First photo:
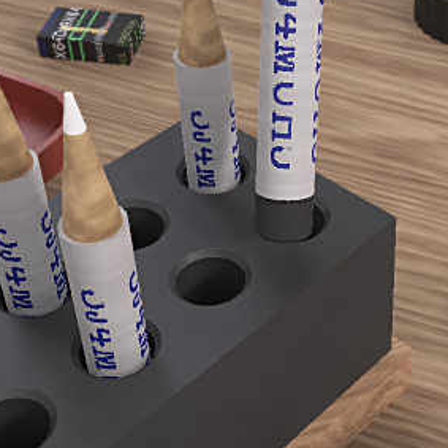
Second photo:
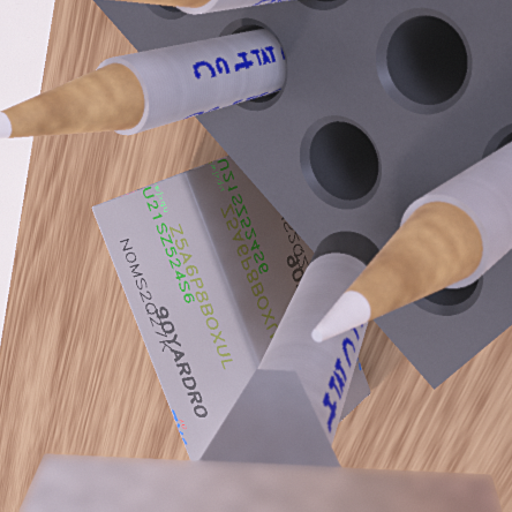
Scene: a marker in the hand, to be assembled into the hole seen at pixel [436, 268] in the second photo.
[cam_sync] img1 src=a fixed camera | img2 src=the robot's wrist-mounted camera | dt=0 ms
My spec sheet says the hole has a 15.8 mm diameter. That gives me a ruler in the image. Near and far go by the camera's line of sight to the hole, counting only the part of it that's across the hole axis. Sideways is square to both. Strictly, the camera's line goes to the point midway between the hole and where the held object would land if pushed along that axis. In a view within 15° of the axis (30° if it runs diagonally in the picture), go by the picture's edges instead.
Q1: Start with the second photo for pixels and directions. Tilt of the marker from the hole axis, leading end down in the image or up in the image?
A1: Up

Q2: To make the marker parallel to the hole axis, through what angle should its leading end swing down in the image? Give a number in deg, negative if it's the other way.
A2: 16

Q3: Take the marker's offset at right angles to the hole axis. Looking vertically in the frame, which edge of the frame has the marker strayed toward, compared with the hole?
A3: The top edge

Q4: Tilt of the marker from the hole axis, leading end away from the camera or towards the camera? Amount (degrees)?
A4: Away, 15°

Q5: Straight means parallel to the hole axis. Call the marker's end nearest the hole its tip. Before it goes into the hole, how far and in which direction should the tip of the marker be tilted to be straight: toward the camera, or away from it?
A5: 15° toward the camera

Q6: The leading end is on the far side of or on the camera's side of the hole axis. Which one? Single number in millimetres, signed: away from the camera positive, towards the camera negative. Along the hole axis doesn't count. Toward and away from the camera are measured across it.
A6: 10

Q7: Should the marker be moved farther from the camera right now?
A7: No
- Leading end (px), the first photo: [283, 234]
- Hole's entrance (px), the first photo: [292, 216]
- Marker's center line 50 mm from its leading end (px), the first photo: [292, 17]
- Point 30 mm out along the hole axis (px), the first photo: [288, 117]
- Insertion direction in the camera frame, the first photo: [-0.07, 0.77, 0.64]
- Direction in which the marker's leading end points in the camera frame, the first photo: [-0.09, 0.95, 0.31]
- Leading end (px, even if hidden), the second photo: [349, 261]
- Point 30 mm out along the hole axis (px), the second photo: [352, 335]
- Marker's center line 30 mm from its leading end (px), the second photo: [316, 346]
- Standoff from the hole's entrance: 7 mm
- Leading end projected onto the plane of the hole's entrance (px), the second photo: [369, 248]
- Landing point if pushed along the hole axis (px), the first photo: [284, 257]
